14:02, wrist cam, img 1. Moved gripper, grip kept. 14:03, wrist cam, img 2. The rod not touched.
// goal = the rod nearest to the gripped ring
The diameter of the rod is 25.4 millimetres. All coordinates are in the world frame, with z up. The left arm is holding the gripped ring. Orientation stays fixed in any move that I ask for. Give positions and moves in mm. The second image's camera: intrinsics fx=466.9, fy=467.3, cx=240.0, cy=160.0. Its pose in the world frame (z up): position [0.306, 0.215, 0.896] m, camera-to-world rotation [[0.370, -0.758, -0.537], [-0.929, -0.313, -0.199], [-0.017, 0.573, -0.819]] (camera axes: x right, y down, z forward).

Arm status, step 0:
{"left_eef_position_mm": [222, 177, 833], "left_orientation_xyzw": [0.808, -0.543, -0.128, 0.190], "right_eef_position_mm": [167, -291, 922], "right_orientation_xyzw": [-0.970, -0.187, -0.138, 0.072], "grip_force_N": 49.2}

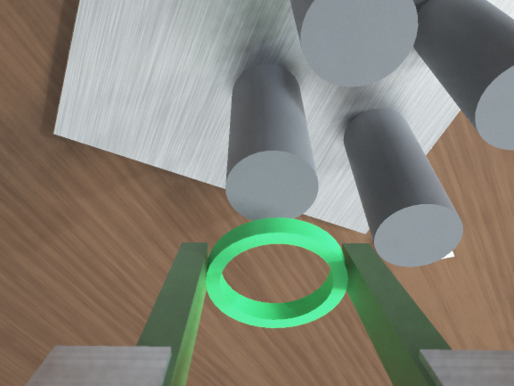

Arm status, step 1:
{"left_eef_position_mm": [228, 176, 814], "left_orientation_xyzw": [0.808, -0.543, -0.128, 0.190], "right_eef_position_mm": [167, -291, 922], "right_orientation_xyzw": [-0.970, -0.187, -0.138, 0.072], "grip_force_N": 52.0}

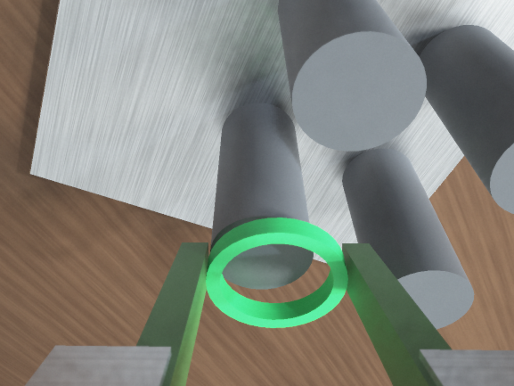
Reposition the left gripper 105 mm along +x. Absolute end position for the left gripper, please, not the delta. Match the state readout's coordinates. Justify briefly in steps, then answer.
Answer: Now at [228, 176, 814]
Move by [105, 0, 0]
x: 228 + 105 = 333
y: 176 + 0 = 176
z: 814 + 0 = 814
Final answer: [333, 176, 814]
